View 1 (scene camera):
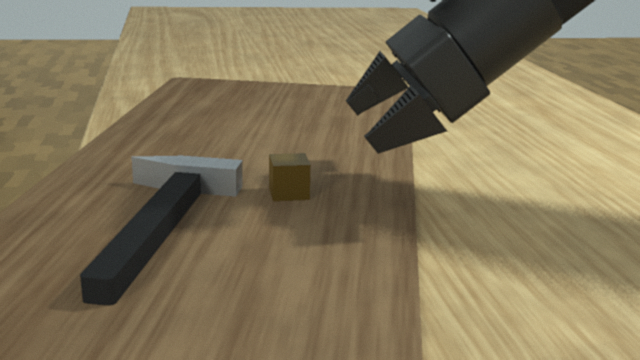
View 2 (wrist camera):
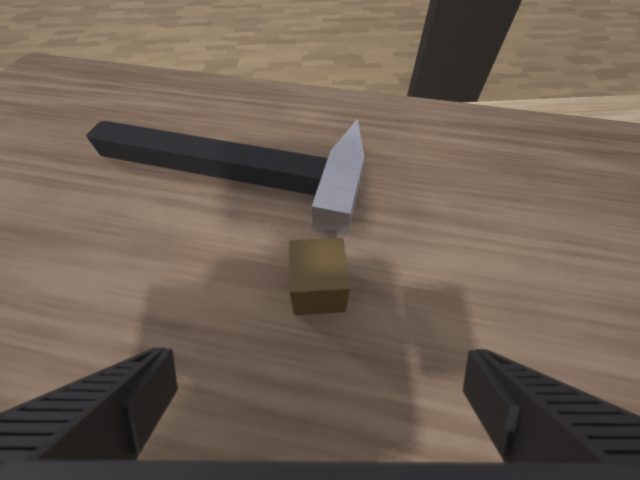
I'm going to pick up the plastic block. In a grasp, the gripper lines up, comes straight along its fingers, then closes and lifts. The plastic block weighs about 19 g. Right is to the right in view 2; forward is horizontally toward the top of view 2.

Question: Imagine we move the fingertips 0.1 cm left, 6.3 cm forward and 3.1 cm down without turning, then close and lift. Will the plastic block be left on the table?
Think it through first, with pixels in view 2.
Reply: Open fingertips: (230, 248) and (407, 249)
Their height above the table: 2.3 cm
Way in: clear.
The fingers overlap it by 1.6 cm from their tips.
Width at the pads: 2.7 cm
Once gripped, the pads press on it head-on.
Weight: about 19 g
Center of mass: (318, 277)
The pads can hold that.
Answer: No.

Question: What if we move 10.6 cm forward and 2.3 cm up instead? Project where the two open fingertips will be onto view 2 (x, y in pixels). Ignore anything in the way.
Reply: (218, 98) and (420, 99)

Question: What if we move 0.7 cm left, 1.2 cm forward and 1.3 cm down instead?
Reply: (180, 341) and (423, 343)
